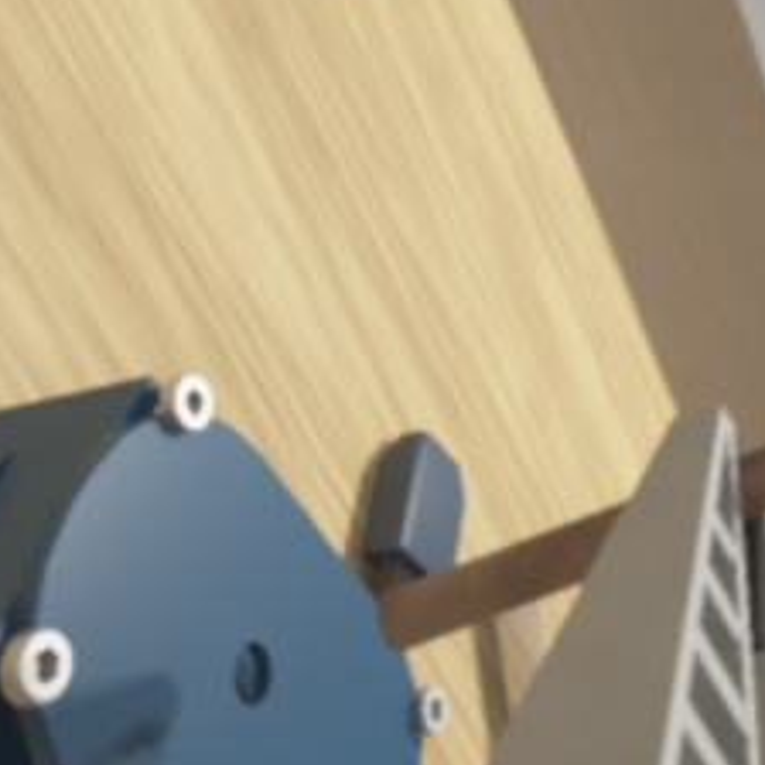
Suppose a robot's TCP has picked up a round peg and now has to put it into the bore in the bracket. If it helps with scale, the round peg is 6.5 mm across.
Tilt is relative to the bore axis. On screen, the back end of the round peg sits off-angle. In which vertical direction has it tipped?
Up
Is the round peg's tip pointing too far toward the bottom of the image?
Yes
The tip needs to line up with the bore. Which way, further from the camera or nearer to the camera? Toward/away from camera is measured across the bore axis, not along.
Further
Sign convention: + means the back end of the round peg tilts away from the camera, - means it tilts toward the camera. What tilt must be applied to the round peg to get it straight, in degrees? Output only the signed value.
-10
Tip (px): [389, 624]
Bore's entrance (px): [253, 674]
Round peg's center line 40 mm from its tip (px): [740, 489]
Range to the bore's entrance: 16.5 cm
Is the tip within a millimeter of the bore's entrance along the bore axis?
No
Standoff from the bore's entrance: 1.90 cm
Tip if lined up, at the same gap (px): [403, 650]
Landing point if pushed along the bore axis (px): [237, 648]
